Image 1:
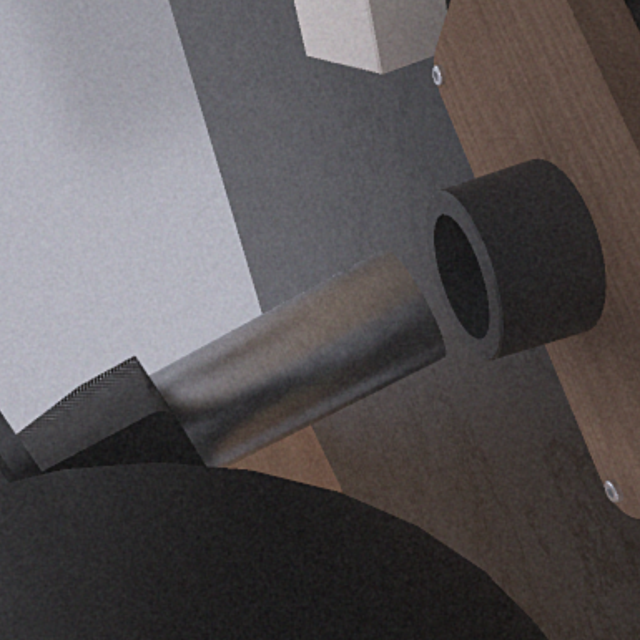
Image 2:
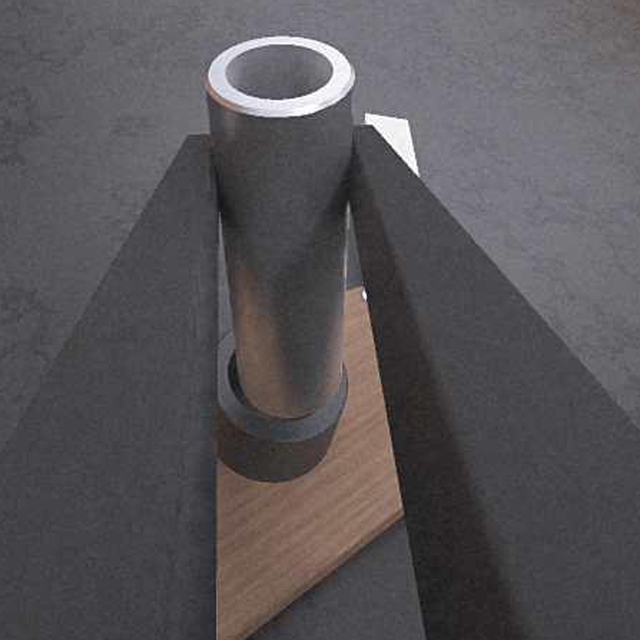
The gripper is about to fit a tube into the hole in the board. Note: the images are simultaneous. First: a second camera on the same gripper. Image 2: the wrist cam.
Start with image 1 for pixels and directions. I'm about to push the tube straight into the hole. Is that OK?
No. Tilt the tube's back end 10.5° toward the top of the picture and 2.6° toward the viewer, pivoting on its tip. Move the tube 1.8 mm toward the top of the picture and 5.9 mm away from the viewer. Then guide it straight in.
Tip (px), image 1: (412, 303)
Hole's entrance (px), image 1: (460, 277)
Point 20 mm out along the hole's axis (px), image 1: (348, 312)
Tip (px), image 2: (290, 369)
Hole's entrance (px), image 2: (279, 373)
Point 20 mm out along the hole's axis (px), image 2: (294, 313)
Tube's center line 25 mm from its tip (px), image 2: (287, 287)
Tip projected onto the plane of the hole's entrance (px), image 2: (282, 398)
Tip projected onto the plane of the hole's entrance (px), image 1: (473, 284)
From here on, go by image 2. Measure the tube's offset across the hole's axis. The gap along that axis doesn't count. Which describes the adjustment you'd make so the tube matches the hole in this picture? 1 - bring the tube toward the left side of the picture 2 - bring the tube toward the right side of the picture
1
